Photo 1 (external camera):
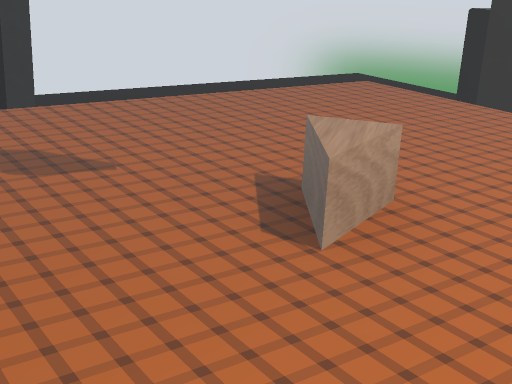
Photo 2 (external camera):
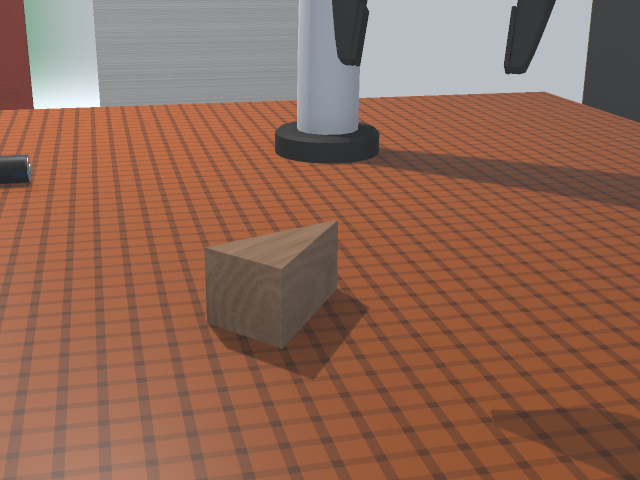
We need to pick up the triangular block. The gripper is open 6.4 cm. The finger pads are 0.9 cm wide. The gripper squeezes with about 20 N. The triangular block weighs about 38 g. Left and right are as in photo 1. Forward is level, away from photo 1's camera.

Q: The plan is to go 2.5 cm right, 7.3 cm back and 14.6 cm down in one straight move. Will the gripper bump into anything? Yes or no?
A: Yes
